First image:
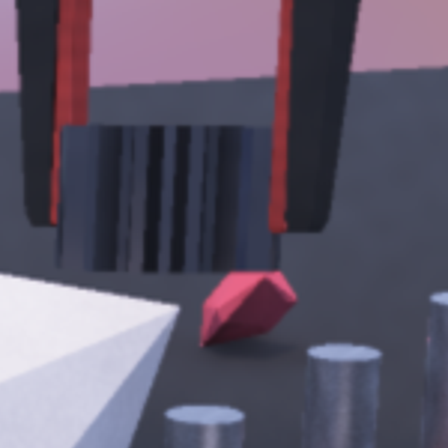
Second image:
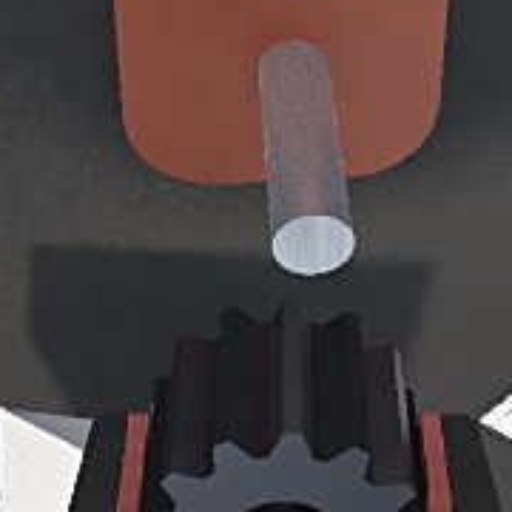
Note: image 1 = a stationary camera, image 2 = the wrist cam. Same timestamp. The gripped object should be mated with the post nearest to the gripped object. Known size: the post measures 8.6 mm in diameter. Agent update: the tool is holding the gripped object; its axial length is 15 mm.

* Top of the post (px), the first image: (205, 414)
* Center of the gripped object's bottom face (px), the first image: (166, 269)
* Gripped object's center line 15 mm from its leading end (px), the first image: (172, 130)
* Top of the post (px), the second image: (313, 245)
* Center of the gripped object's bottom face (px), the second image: (283, 402)
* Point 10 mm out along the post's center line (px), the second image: (322, 324)
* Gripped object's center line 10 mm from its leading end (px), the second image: (283, 491)
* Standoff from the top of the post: 16.3 mm
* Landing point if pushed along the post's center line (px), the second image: (273, 267)
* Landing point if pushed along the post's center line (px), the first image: (159, 415)

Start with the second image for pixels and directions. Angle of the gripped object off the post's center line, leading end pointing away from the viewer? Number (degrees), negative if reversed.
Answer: 8

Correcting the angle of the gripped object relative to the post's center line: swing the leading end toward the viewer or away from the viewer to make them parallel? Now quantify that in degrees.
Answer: Toward, 8°

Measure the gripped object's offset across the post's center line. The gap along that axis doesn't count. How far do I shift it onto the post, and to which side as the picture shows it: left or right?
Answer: 4.4 mm to the right

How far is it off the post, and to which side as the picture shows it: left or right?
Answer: 4.4 mm to the left

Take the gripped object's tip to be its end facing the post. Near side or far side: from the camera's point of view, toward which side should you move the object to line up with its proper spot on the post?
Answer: Near side

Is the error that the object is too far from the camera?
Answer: Yes
